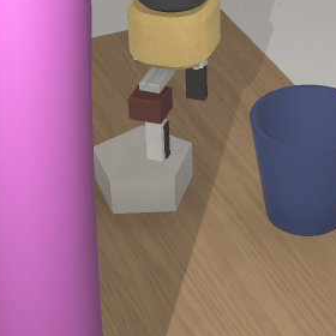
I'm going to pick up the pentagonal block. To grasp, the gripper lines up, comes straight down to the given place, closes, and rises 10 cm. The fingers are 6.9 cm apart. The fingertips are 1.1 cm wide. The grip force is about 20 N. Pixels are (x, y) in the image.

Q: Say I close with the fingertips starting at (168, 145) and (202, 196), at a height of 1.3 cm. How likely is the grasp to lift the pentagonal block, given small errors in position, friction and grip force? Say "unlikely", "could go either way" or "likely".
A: unlikely
